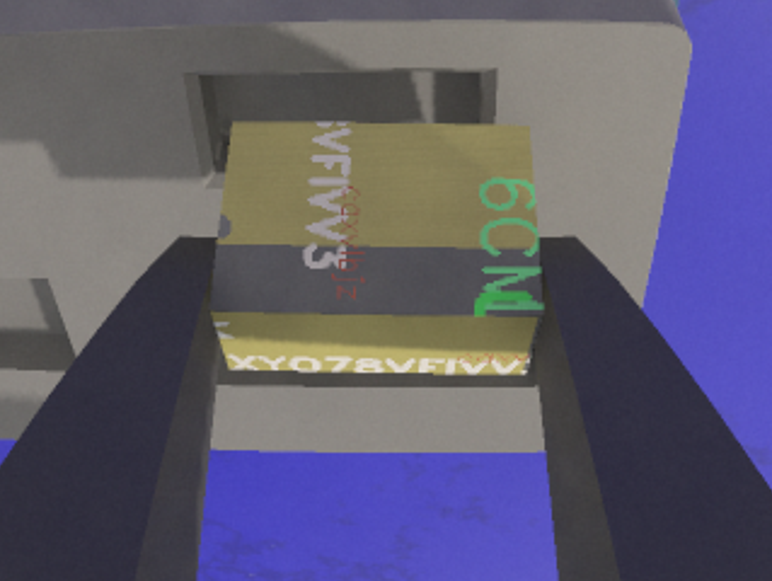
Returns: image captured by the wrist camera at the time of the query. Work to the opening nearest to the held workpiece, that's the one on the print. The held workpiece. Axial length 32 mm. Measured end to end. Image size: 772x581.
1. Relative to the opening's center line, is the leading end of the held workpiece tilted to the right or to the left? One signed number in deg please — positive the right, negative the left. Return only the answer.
-2
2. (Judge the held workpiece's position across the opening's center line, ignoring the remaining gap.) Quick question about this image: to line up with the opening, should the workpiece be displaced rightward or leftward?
It should be displaced leftward.
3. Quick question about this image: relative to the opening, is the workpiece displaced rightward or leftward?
It's displaced rightward.
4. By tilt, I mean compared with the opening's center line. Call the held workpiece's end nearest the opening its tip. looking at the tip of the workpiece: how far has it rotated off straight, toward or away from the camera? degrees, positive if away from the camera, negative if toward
-16°
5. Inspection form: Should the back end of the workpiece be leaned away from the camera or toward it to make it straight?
The back end should be leaned 16° toward the camera.
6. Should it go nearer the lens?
No
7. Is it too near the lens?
Yes
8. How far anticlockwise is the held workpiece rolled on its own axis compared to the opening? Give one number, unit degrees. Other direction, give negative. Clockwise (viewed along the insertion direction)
-2
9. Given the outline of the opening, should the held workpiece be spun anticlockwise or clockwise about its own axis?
Anticlockwise
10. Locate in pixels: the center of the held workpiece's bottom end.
(380, 159)
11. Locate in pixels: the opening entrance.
(342, 131)
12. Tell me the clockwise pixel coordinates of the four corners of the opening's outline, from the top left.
(196, 82), (484, 78), (480, 179), (213, 180)
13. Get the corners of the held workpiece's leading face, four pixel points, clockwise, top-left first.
(232, 121), (529, 124), (516, 195), (247, 192)
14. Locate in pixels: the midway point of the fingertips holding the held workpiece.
(377, 251)
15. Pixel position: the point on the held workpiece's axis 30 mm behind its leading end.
(376, 331)
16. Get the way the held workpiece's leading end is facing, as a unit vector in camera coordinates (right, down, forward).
[0.02, -0.84, 0.54]
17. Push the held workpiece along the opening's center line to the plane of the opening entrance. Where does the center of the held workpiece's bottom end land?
(382, 128)
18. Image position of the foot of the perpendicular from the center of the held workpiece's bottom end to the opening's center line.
(339, 163)
